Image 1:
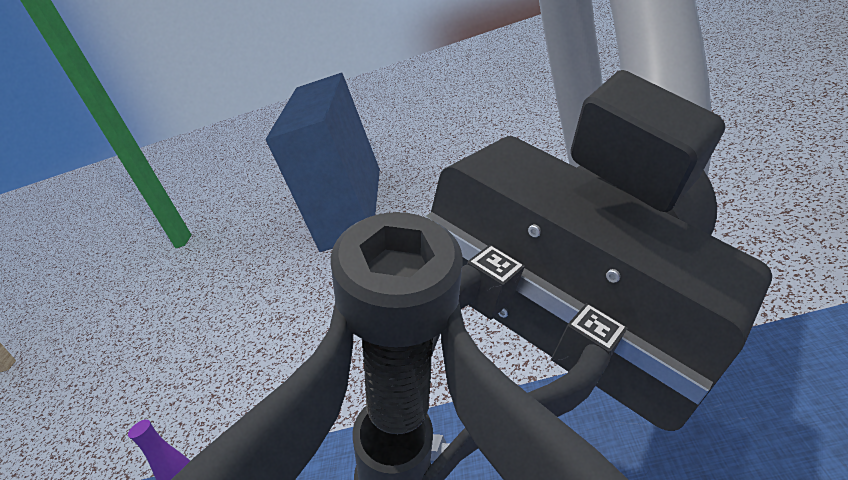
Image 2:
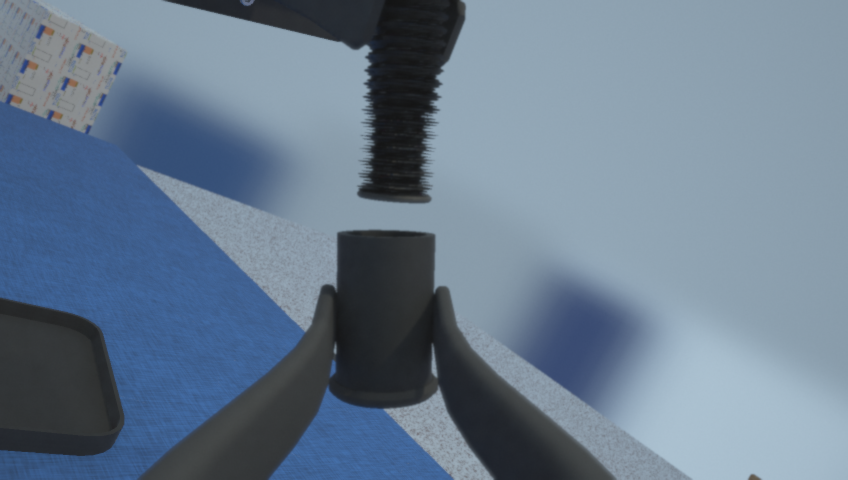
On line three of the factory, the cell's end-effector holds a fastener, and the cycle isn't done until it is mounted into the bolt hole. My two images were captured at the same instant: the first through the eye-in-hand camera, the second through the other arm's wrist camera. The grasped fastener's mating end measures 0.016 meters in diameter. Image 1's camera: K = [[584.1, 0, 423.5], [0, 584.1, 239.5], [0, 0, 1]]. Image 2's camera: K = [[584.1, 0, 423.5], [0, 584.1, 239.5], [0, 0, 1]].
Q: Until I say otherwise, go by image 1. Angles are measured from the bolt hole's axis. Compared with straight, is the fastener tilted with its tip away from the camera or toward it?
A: It's tilted with its tip toward the camera.
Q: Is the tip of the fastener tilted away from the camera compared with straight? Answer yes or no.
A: no
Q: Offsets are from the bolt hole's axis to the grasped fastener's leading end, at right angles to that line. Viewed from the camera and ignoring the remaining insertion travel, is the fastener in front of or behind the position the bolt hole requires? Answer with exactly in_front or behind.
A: behind
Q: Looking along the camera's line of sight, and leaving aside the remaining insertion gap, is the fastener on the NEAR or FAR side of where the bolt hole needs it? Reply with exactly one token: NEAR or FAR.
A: FAR
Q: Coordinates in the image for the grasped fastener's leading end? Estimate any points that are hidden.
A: (397,406)
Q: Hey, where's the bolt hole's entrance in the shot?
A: (392,432)
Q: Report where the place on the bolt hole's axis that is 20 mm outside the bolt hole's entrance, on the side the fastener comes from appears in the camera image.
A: (392,397)
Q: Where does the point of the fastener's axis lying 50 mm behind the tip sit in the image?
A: (397,272)
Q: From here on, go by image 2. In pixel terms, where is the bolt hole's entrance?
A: (386,233)
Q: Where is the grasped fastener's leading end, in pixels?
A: (394,199)
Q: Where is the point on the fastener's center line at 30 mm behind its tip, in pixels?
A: (405,48)
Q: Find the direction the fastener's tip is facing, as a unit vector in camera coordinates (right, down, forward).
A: [-0.08, 0.99, 0.15]
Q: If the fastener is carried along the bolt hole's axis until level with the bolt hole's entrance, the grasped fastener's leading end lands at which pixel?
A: (393,235)
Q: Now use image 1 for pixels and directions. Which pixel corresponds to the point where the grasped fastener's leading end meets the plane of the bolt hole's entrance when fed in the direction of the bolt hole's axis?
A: (397,419)
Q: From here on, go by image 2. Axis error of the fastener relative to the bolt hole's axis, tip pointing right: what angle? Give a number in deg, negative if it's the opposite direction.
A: -3.2
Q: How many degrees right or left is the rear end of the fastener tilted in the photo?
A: 3.2° right.
